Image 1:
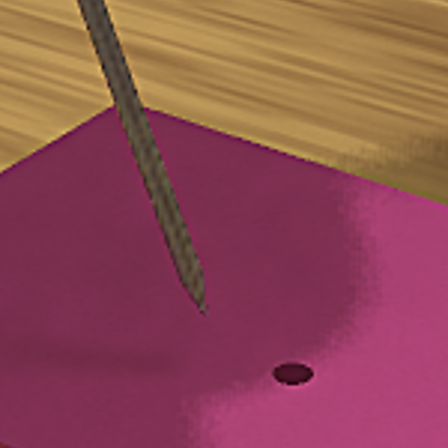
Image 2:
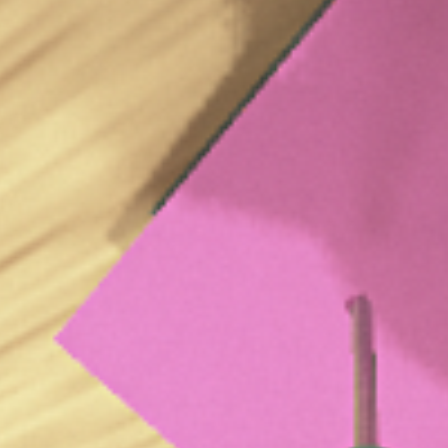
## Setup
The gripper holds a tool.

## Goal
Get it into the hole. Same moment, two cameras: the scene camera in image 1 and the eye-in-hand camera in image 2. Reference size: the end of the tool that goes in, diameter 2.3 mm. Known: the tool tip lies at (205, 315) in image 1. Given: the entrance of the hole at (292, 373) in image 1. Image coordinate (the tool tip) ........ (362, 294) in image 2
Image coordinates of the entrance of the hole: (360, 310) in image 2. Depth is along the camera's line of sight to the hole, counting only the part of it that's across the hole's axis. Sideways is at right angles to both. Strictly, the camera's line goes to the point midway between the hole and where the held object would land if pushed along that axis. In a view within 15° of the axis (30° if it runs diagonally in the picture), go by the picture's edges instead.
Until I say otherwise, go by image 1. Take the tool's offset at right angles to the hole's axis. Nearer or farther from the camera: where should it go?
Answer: nearer

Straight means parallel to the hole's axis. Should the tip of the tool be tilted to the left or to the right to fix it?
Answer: The tip should be tilted to the left.

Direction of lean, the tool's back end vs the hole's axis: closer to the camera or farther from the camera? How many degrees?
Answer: 30.5 degrees farther

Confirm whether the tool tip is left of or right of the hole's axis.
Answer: Left

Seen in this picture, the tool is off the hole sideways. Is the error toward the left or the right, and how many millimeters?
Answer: Toward the left, 7.8 mm

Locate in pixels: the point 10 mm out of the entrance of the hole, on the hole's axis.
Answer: (289, 280)

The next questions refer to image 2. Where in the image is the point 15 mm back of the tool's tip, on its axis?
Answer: (364, 363)

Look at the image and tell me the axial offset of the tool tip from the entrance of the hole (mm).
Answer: 4.6

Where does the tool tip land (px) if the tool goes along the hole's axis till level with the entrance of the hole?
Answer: (382, 267)

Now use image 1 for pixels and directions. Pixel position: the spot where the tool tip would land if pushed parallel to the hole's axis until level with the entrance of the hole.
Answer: (208, 357)

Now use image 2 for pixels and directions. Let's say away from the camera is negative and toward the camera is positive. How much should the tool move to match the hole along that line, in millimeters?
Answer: -8.4 mm
